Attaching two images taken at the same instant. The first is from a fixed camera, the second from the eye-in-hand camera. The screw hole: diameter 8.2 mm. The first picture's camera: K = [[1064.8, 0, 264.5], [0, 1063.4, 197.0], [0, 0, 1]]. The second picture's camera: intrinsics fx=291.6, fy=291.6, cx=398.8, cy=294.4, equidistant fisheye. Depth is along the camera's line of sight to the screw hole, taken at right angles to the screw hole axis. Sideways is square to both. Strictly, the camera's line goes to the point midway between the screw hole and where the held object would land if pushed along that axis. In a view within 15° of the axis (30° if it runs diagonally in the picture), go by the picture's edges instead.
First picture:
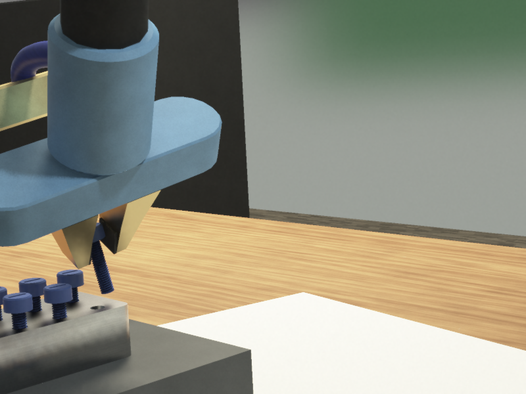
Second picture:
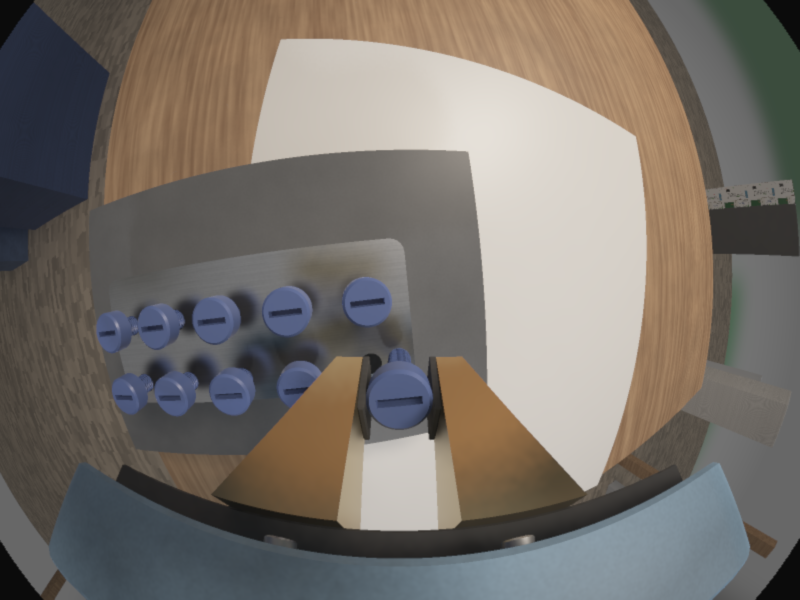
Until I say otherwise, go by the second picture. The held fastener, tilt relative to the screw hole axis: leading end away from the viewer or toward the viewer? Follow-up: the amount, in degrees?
7.8° away
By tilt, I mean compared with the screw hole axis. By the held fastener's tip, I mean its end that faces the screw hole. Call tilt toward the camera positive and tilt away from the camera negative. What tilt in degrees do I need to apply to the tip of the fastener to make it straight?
+7.8°
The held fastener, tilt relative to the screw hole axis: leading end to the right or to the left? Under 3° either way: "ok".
right
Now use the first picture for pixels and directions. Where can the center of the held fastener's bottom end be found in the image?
[107, 291]
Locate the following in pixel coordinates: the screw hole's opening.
[97, 307]
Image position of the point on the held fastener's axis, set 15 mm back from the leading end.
[100, 267]
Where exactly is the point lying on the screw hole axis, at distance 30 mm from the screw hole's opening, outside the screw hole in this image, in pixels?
[93, 255]
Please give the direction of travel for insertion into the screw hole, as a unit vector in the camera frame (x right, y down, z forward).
[0.05, 0.99, 0.15]
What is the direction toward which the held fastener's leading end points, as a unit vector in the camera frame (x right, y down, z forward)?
[0.24, 0.94, 0.23]
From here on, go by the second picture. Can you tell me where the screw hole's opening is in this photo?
[371, 363]
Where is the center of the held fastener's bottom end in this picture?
[399, 358]
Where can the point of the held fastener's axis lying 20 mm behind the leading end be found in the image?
[399, 375]
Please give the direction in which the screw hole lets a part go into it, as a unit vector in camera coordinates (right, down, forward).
[-0.20, -0.09, 0.98]
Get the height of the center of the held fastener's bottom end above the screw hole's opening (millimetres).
6.8
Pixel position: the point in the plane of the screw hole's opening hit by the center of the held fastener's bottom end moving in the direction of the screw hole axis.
[395, 353]
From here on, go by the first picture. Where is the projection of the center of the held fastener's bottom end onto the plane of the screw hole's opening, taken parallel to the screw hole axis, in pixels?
[108, 303]
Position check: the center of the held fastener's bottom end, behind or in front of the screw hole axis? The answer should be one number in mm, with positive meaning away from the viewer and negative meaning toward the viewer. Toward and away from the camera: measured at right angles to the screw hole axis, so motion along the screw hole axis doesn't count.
7.7
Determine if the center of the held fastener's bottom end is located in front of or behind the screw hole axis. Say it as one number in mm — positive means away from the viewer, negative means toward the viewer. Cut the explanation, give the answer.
7.7
